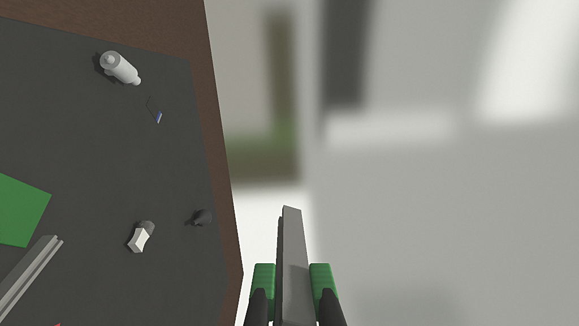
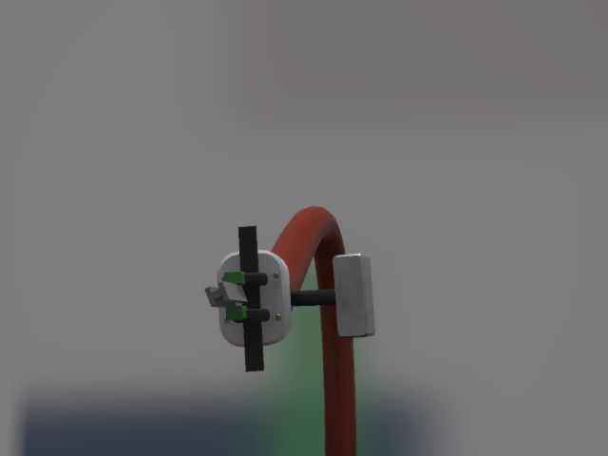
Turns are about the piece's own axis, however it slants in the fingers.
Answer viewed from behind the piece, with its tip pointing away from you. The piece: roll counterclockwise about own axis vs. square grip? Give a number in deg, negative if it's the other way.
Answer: -18

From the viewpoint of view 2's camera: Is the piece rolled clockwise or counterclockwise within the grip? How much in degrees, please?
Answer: counterclockwise, 18°

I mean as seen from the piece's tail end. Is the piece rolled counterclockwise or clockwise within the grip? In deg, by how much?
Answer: clockwise, 18°

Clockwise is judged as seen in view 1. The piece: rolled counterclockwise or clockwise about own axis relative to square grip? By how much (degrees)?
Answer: clockwise, 18°
